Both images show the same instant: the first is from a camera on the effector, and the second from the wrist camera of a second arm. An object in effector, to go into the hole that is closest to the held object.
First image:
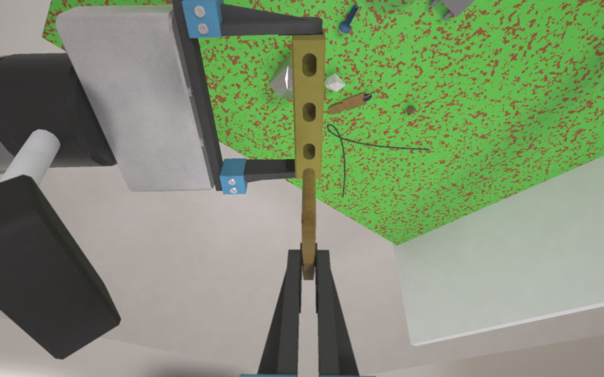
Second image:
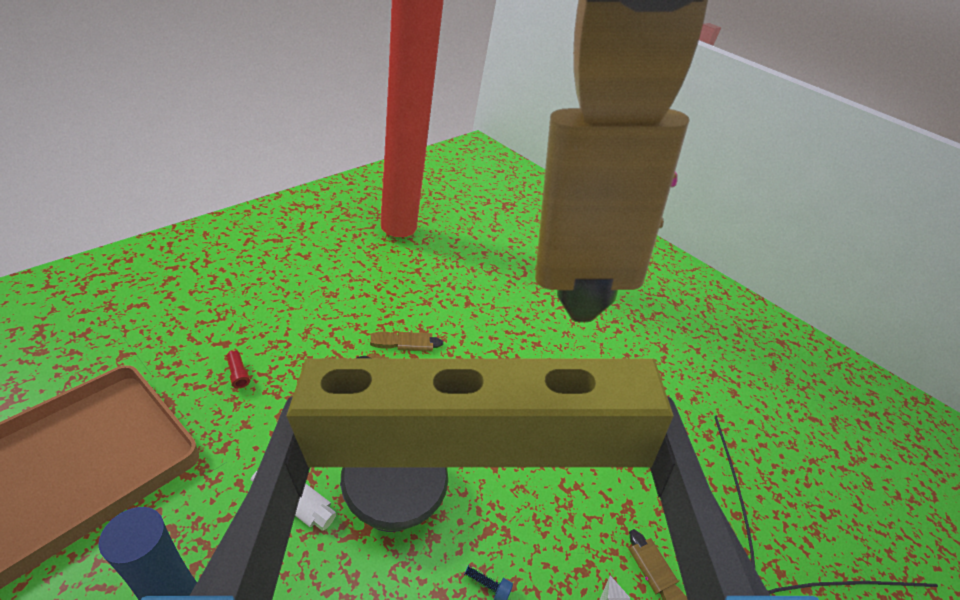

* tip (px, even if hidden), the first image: [309, 172]
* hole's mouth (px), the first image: [309, 151]
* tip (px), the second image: [582, 317]
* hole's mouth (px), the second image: [570, 381]
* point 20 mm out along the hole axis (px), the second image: [580, 323]
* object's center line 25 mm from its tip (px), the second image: [600, 220]
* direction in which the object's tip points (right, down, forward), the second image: [0.00, 0.74, 0.68]
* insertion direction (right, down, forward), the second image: [0.00, 0.74, 0.68]
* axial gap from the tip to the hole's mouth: 22.1 mm
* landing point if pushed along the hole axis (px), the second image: [570, 381]
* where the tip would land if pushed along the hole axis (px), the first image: [309, 151]

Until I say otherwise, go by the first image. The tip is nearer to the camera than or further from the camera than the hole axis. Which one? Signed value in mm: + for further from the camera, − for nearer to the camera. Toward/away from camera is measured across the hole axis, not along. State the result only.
0.0
